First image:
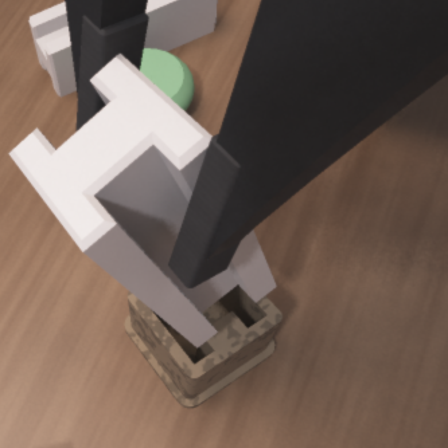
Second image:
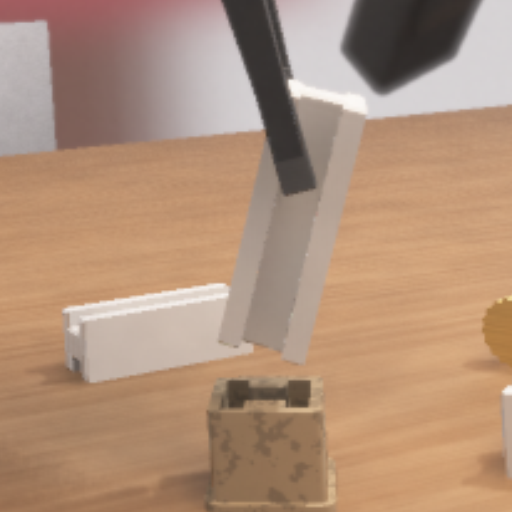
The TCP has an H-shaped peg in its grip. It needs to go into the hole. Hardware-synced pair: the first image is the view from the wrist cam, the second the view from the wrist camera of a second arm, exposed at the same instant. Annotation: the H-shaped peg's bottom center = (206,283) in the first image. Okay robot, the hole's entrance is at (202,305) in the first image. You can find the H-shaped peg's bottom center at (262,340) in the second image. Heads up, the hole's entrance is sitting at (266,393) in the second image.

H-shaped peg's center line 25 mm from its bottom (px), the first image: (179,247)
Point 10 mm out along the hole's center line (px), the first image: (204,290)
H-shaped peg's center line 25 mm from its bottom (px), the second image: (284,251)
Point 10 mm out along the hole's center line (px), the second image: (264,356)
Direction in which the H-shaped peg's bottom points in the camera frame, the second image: [-0.20, 0.97, 0.15]
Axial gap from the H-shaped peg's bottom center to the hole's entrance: 14 mm
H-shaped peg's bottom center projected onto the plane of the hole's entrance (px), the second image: (266,393)
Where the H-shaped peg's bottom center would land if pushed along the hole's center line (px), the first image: (202,305)

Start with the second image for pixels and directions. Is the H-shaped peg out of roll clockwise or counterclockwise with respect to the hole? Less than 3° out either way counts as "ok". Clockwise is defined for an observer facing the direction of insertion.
ok

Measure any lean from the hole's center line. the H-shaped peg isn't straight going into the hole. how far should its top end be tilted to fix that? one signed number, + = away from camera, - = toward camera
+6.1°

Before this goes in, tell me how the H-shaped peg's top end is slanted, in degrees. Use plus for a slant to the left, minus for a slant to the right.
-16.5°

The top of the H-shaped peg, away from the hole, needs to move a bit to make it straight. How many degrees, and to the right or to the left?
16.5° to the left
